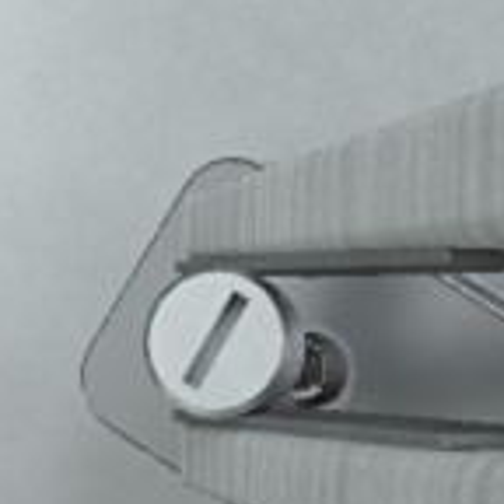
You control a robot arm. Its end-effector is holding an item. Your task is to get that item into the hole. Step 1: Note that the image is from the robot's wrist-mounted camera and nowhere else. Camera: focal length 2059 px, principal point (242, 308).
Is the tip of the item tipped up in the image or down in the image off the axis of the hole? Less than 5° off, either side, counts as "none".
down
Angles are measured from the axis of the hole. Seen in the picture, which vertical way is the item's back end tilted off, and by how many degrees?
Up, 9°
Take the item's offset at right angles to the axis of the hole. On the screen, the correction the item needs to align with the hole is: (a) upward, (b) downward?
(b) downward
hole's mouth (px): (308, 371)
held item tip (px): (294, 370)
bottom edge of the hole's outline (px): (307, 410)
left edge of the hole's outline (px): (269, 370)
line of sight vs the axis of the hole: 11°
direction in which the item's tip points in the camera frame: [0.22, 0.10, 0.97]
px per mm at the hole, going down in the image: 10.8
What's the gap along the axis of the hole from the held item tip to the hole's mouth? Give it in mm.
Can't tell exactly from nearly end-on: roughly 0 to 17 mm. A side view would settle it.
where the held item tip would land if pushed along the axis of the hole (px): (312, 362)
